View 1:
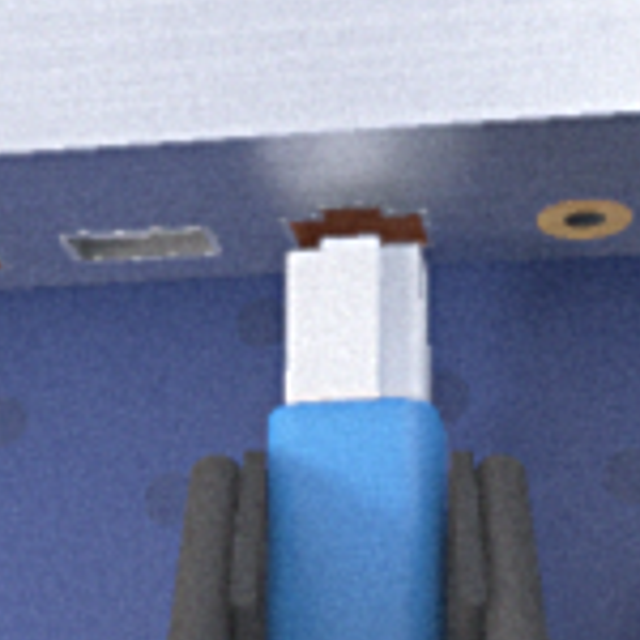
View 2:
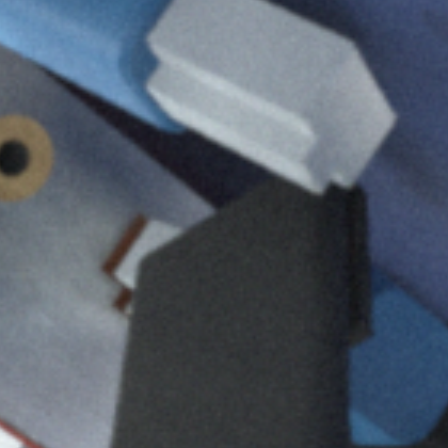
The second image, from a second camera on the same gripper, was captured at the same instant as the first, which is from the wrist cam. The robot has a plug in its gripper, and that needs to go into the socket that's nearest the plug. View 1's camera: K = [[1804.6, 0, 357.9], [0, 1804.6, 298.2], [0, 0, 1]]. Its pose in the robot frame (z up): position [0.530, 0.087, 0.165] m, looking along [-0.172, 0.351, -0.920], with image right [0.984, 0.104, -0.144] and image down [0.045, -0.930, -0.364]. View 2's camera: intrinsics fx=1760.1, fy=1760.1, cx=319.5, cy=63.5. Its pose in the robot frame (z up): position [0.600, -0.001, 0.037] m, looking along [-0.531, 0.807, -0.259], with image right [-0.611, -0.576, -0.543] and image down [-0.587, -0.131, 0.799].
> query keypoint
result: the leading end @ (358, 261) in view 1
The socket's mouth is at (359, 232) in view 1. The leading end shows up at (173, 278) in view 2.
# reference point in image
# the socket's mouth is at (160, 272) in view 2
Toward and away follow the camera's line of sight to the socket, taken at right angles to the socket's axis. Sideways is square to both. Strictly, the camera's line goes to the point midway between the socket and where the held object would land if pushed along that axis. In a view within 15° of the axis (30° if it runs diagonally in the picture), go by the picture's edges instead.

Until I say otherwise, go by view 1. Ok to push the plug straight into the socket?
Yes. It's lined up and straight, so slide it straight in.
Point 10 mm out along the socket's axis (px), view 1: (359, 335)
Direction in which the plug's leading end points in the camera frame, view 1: [0.00, -0.93, 0.37]
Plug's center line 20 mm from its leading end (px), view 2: (269, 316)
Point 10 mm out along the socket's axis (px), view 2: (205, 290)
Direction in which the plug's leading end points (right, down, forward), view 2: [-0.51, -0.07, 0.86]
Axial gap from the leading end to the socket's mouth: 3 mm
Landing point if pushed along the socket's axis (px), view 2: (161, 273)
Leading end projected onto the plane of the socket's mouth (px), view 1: (358, 232)
